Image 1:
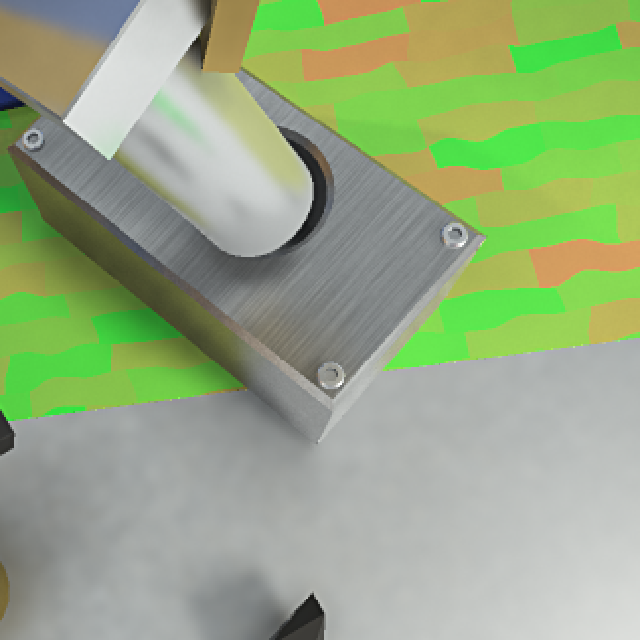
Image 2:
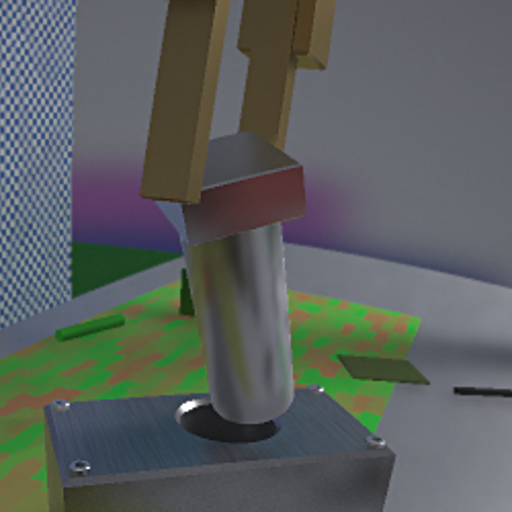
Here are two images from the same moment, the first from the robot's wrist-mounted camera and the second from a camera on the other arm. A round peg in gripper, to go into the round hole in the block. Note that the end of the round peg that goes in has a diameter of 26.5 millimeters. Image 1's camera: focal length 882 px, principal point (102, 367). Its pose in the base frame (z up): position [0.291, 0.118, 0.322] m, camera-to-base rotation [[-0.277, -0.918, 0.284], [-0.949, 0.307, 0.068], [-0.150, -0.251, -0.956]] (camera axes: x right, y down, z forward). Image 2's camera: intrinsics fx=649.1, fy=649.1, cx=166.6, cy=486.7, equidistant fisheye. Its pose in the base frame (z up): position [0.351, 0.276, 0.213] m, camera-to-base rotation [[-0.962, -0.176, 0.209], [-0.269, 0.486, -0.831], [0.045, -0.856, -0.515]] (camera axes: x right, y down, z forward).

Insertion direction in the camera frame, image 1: [0.15, 0.25, 0.96]
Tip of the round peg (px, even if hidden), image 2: (253, 399)
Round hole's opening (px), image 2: (228, 418)
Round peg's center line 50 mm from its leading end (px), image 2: (235, 264)
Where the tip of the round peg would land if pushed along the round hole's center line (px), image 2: (250, 425)
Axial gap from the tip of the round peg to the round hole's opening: 9.4 mm
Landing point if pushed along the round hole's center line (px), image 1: (259, 221)
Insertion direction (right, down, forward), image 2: [-0.05, 0.86, 0.51]
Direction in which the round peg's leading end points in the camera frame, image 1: [0.52, 0.24, 0.82]
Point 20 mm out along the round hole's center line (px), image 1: (260, 150)
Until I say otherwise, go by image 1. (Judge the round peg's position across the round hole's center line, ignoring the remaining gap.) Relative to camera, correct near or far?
Far
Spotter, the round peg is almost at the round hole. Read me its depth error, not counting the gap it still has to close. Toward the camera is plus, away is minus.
+8.1 mm
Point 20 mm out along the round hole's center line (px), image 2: (233, 361)
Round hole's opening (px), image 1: (259, 190)
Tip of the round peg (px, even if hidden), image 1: (259, 204)
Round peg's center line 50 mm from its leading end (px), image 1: (156, 98)
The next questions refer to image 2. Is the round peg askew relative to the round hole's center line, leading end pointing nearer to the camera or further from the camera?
Further
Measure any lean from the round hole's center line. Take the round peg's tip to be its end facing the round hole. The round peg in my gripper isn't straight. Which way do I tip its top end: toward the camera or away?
Away from the camera.
